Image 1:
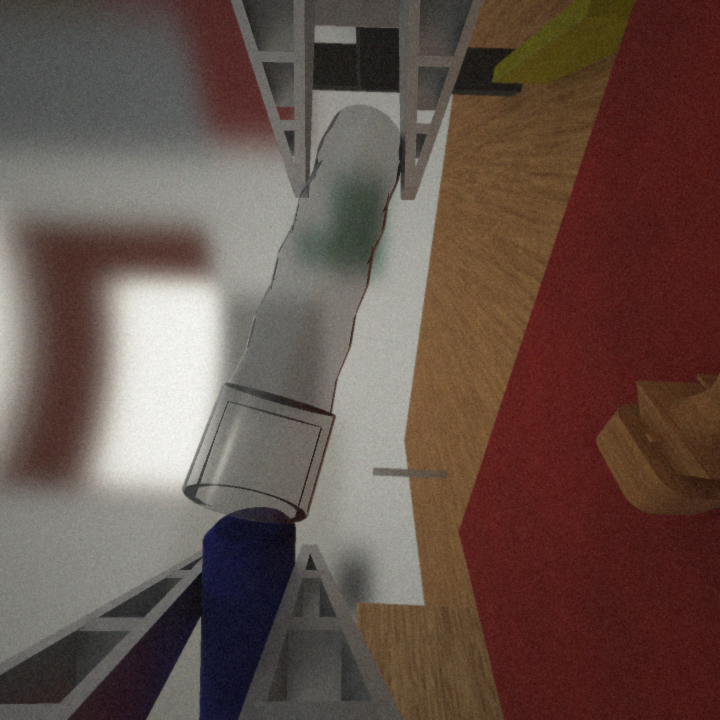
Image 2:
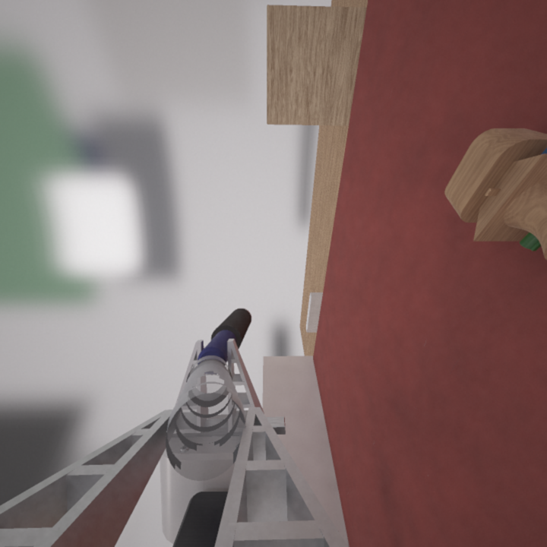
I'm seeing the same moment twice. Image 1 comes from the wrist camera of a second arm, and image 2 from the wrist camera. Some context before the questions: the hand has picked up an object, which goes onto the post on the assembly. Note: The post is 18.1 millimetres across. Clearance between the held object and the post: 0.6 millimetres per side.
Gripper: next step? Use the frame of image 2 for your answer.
Swing the object's rear end 14° to the left and 14° toward the bottom of the picture, pivoting on its leading end. Shift the object 1.2 mm to the left and 5.7 mm toward the top of the picture. Then guide it straight on.
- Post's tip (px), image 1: [251, 522]
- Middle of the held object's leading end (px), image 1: [247, 501]
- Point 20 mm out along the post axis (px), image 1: [253, 425]
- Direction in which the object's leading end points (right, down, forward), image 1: [-0.26, 0.93, -0.25]
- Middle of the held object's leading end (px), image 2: [209, 375]
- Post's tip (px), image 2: [210, 362]
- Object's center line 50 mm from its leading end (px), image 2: [208, 396]
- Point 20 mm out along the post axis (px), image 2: [201, 375]
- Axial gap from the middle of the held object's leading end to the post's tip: 6.7 mm
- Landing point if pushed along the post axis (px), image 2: [212, 371]
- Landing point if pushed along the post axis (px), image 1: [247, 537]

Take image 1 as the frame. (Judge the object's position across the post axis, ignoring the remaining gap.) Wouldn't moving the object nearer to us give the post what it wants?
No

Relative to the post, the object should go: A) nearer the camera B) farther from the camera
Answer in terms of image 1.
B
